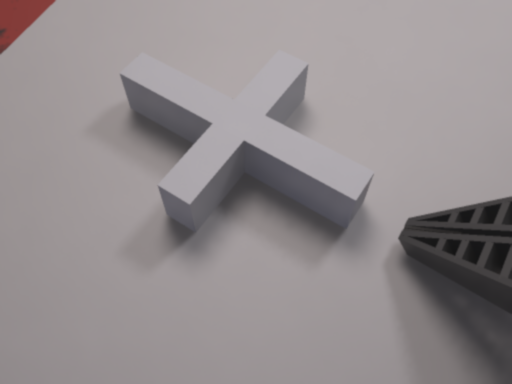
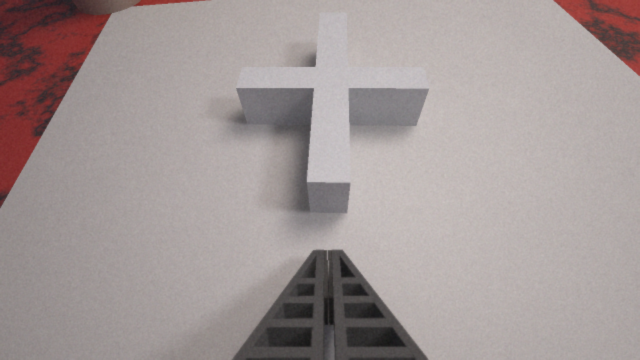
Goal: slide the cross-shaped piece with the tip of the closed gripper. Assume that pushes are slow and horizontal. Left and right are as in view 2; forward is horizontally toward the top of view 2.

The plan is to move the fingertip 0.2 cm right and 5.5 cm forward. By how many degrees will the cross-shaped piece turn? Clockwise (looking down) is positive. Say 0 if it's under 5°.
0
